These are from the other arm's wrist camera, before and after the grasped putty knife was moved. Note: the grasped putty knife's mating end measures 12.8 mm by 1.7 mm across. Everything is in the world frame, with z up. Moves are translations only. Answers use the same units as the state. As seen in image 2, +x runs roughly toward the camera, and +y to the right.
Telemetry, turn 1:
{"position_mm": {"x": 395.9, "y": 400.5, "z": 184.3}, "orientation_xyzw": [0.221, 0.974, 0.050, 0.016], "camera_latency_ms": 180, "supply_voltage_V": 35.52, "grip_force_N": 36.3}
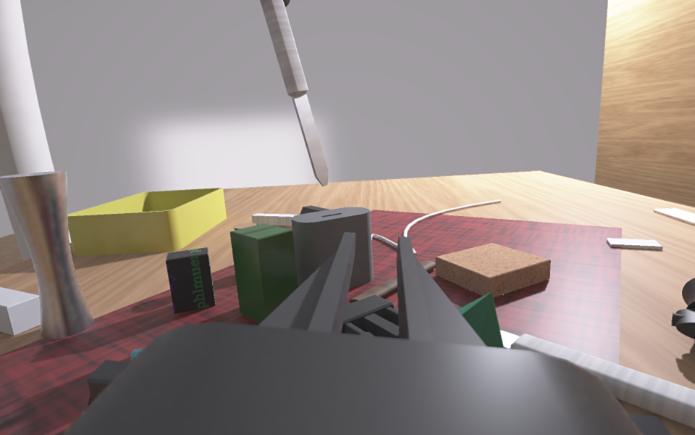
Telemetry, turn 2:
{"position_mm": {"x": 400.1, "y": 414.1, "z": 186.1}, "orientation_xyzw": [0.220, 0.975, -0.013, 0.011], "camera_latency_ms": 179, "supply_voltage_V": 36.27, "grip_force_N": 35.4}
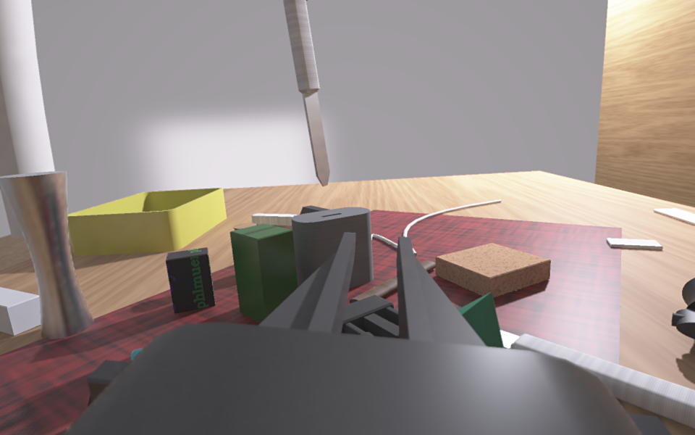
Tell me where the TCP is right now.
{"x": 400.1, "y": 414.1, "z": 186.1}
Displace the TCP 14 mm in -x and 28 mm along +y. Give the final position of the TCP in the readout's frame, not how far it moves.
{"x": 386.1, "y": 442.1, "z": 186.1}
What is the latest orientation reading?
[0.220, 0.975, -0.013, 0.011]
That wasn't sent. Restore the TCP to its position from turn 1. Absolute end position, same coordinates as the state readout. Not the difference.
{"x": 395.9, "y": 400.5, "z": 184.3}
